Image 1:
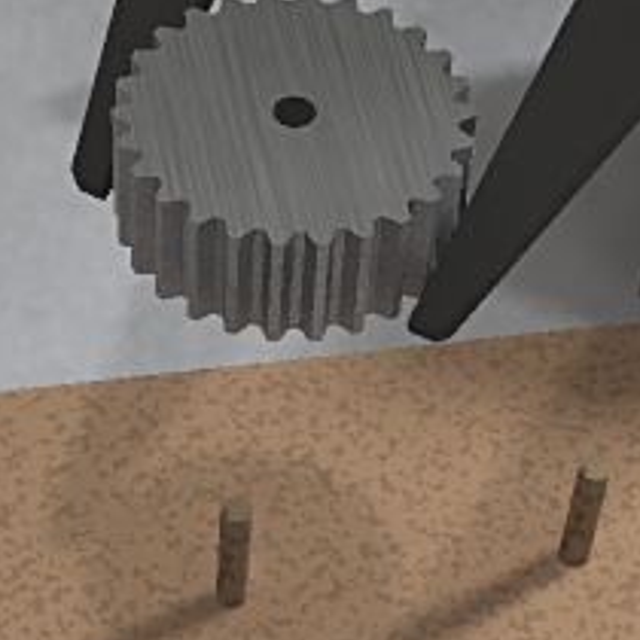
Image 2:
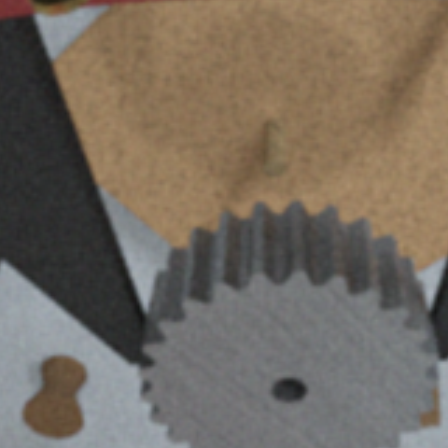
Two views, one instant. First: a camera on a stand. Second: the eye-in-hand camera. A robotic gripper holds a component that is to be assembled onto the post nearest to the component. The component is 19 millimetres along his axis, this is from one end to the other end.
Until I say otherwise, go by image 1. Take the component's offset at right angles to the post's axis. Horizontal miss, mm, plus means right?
5.0 mm
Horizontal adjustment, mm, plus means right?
-5.0 mm
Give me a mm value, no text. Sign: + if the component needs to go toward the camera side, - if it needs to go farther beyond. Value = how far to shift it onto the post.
4.3
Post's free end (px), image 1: (237, 508)
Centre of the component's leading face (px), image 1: (288, 210)
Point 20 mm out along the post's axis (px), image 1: (241, 431)
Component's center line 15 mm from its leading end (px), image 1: (292, 135)
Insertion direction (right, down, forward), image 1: [-0.02, 0.55, 0.84]
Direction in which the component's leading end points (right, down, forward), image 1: [-0.01, 0.53, 0.85]
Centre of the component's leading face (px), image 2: (287, 315)
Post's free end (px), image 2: (274, 168)
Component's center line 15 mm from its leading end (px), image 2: (288, 371)
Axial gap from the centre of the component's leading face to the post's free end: 65.3 mm
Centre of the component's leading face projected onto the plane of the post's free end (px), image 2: (284, 148)
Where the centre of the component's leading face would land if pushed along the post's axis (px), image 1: (267, 491)
